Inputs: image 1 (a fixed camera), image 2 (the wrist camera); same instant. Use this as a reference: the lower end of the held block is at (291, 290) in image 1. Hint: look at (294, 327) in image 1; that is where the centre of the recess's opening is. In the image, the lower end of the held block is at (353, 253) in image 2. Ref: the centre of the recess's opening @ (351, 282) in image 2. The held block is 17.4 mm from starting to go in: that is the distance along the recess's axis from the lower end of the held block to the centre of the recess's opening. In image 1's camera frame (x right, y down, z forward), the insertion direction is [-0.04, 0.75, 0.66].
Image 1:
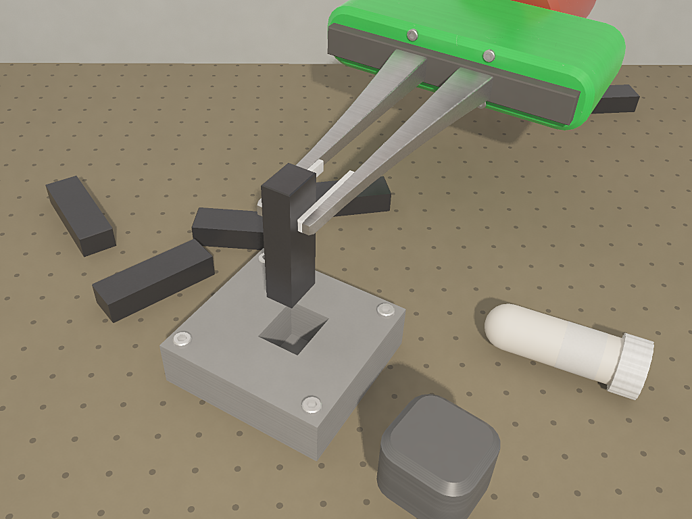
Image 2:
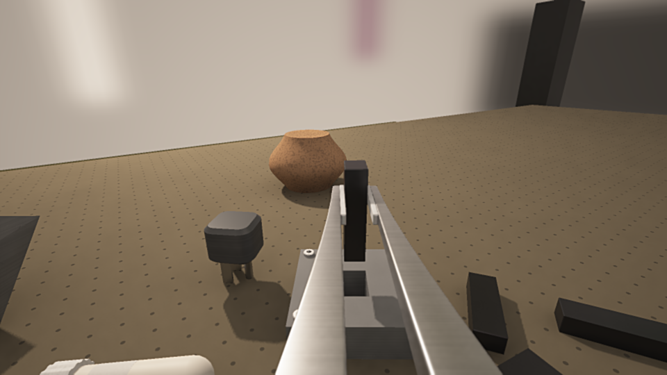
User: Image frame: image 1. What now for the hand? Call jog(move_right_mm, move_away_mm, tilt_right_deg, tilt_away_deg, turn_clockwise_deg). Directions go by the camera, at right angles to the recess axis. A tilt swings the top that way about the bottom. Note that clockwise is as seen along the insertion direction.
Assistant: jog(0.8, -0.5, 0, 0, 0)
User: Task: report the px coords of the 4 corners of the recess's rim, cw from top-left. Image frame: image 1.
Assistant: (290, 301), (329, 318), (297, 355), (257, 336)
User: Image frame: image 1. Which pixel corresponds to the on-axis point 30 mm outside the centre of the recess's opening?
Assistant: (293, 264)
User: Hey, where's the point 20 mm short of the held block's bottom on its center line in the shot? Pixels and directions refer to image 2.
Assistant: (354, 217)
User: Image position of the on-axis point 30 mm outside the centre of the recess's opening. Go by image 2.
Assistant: (352, 231)
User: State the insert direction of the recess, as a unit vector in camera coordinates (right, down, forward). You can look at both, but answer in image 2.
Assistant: [0.01, 0.94, 0.35]
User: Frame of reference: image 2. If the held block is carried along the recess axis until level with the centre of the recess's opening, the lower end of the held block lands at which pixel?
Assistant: (353, 282)
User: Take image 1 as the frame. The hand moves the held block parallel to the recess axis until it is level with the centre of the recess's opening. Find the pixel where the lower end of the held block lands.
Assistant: (291, 326)
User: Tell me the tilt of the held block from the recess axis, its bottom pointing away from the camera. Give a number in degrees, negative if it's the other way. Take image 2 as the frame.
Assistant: 0
